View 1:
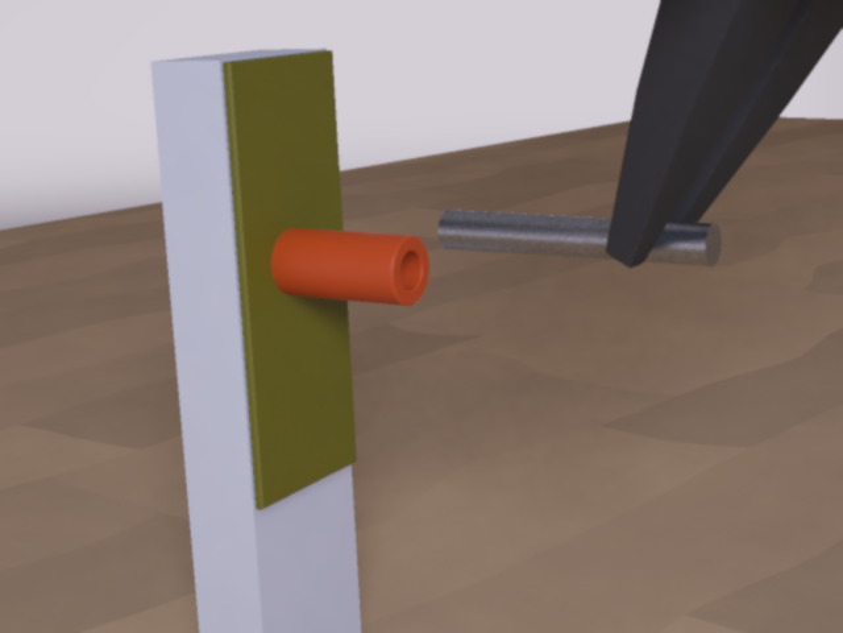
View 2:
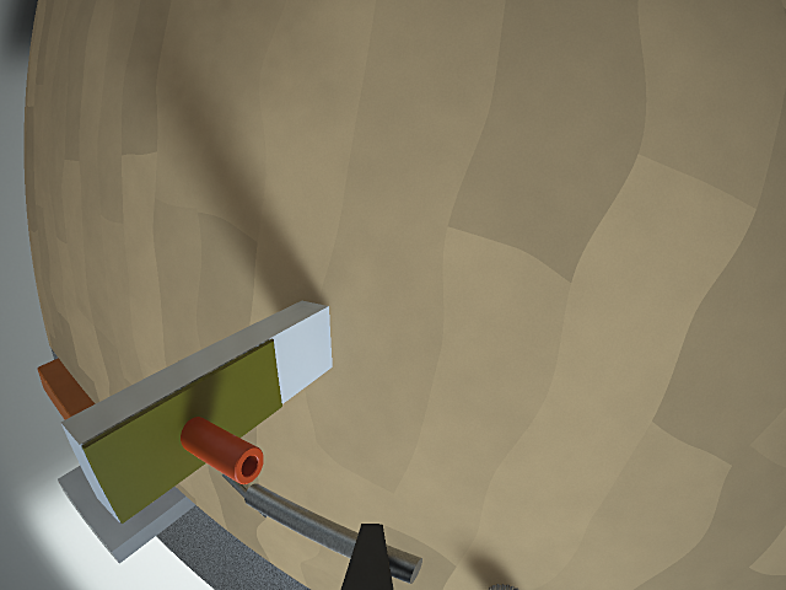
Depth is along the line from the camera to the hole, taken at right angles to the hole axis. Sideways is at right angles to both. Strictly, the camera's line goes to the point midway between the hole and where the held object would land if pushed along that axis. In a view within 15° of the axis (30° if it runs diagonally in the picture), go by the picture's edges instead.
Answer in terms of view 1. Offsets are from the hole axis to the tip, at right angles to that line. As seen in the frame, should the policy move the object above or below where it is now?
Below
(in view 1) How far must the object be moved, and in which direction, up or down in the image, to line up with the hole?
8.4 mm down
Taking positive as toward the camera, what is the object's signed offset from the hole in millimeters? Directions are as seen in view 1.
+2.4 mm
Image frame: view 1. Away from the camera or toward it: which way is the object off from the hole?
toward
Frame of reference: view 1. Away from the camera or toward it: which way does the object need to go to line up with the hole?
away
